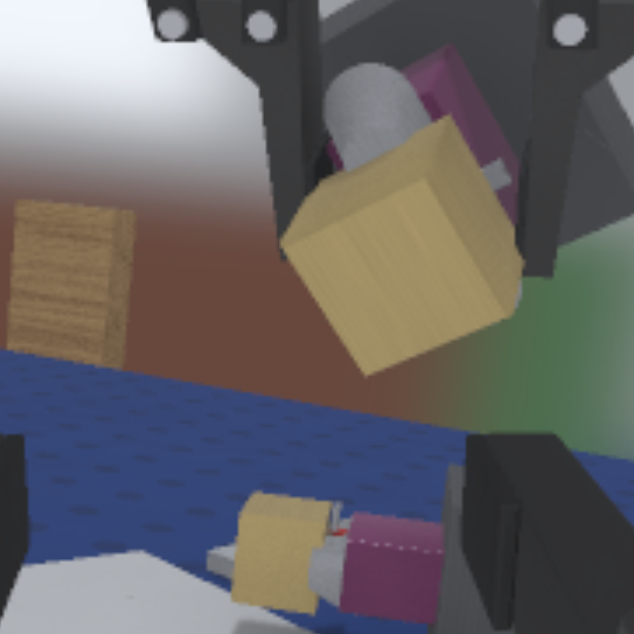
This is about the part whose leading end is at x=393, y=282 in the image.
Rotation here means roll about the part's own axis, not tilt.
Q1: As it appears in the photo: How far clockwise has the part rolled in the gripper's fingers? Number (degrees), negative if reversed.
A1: -30
